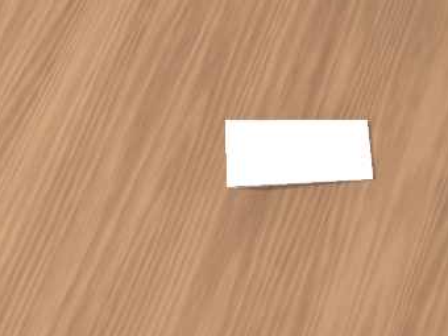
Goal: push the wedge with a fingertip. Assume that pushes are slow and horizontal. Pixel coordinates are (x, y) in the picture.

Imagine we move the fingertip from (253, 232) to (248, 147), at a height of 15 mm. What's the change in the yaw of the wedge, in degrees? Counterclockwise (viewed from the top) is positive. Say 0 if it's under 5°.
-48

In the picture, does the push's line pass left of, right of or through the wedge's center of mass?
Left of it

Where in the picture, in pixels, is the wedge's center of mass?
(282, 153)

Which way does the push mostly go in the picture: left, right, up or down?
up
